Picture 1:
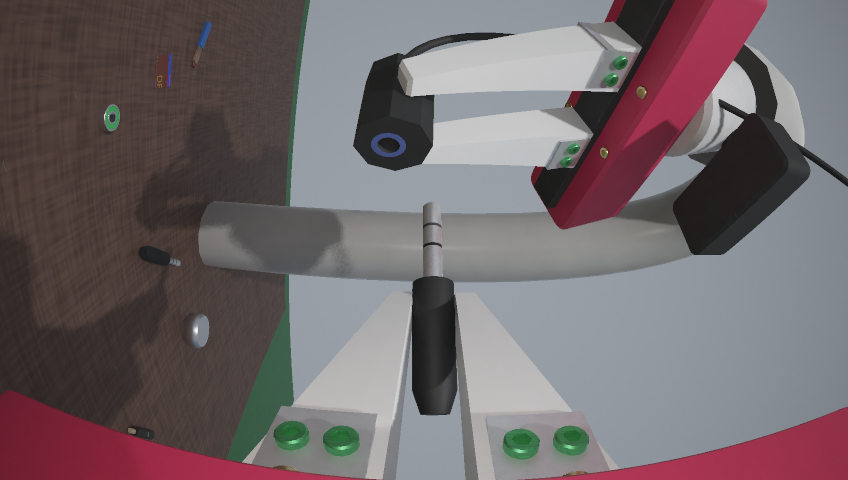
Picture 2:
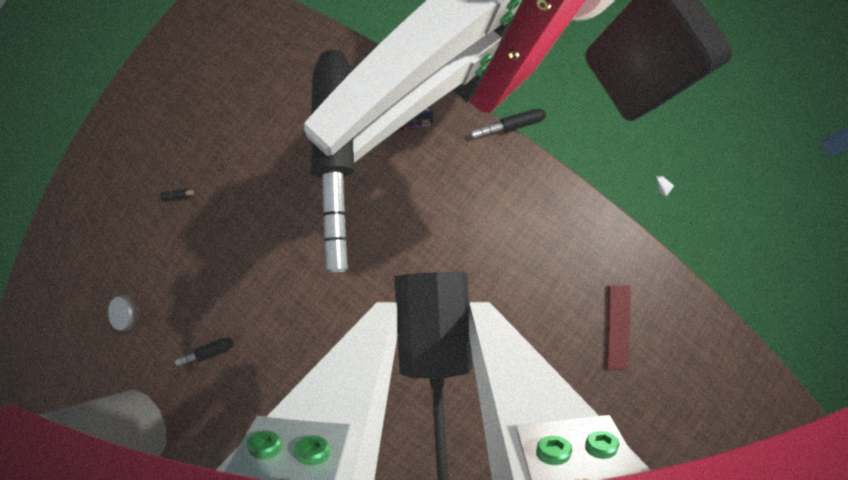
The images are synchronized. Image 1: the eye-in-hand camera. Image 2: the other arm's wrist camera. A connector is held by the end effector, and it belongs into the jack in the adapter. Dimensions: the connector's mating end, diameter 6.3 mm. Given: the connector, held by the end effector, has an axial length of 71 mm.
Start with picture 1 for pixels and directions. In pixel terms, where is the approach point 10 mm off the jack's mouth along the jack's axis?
(385, 171)
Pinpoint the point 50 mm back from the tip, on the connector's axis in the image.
(434, 345)
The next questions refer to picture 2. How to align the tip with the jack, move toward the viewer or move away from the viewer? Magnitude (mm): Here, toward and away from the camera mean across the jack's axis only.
away, 13.9 mm
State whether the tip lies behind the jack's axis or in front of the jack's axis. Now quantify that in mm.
in front, 13.9 mm
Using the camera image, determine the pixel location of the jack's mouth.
(431, 274)
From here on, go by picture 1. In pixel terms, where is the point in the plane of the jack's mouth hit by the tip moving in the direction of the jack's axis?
(431, 202)
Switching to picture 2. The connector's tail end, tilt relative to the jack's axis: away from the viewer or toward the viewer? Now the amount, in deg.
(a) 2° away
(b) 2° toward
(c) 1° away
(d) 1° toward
b
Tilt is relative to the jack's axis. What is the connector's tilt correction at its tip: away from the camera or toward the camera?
The tip needs 2° toward the camera.
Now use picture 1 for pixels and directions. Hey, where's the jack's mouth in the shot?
(388, 145)
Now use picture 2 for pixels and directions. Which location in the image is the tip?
(336, 272)
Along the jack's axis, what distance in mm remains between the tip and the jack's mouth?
1.2 mm
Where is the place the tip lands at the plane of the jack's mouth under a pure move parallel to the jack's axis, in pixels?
(337, 276)
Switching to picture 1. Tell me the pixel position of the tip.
(431, 205)
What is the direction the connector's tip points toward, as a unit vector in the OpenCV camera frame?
[-0.01, -0.90, 0.44]
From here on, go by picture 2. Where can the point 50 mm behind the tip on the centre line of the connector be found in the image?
(331, 112)
